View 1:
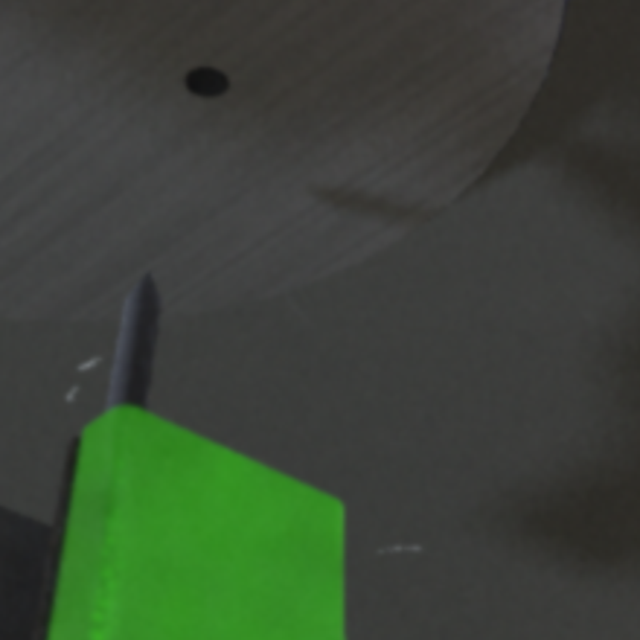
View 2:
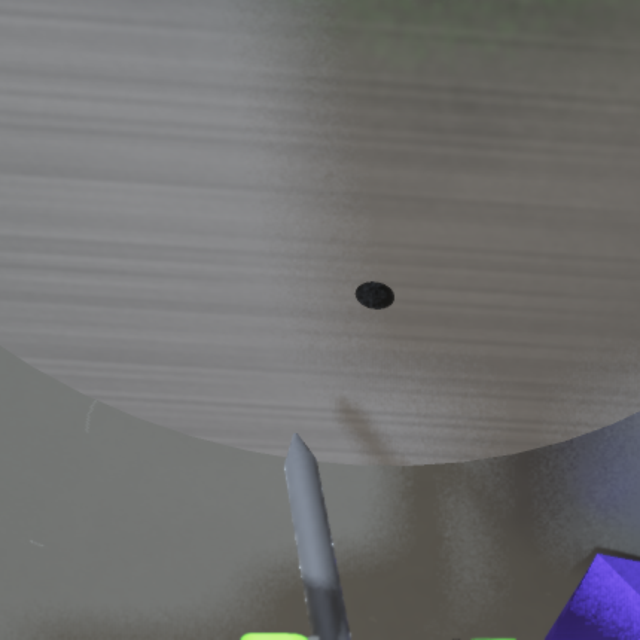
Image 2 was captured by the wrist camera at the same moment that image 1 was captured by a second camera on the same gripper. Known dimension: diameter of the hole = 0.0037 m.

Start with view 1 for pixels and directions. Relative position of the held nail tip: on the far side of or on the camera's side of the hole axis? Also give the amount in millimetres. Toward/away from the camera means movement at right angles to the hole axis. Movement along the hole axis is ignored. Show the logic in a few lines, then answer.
View 1: leading end at [148, 273], hole at [207, 82]
View 2: leading end at [295, 434], hole at [375, 295]
Let g be the gap along the axis, d the offset away from view 1's camera, and s the offset to the right in view 1
s ≈ -2.4 mm
In view 1 it looks 15.1 mm out along the axis: 0.73 g + 0.69 d + 0.01 s = 15.1
In view 2 it looks -4.4 mm across the axis (right is positive): -0.72 d + 0.69 s = -4.4
Solving: g = 17.1 mm, d = 3.8 mm
So: far side, 3.8 mm
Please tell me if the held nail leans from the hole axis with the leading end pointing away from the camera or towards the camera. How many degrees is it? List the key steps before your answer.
If it were straight, the held nail would be seen about 53° from end-on
It's seen about 33° from end-on
Its rear end leans 53 - 33 = 20° towards the camera, so its leading end points away from the camera
So: away, 20°
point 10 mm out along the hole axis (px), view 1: [194, 174]
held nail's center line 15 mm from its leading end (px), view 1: [129, 394]
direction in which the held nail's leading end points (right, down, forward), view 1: [-0.08, -0.38, 0.92]
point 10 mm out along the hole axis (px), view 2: [359, 373]
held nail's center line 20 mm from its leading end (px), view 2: [325, 602]
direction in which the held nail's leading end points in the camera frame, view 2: [-0.32, -0.51, 0.80]
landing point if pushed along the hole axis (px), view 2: [328, 292]
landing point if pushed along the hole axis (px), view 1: [173, 108]
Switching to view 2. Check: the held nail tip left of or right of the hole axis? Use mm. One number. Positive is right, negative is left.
-4.3
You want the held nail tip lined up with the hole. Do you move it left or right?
right
